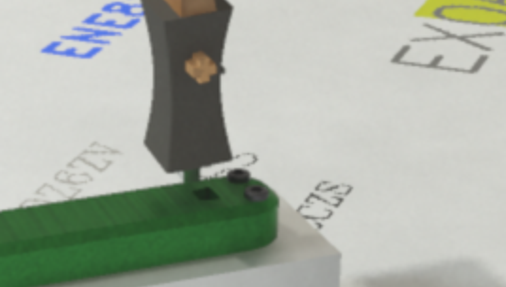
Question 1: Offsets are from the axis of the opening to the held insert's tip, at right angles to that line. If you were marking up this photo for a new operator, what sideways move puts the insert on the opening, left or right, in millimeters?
Right, 3 mm

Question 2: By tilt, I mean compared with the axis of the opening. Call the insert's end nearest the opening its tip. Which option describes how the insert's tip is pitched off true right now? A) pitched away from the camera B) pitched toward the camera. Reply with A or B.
A

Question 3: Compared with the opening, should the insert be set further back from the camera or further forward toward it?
Further forward

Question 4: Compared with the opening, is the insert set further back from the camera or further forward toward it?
Further back

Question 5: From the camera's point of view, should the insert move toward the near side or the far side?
Toward the near side.
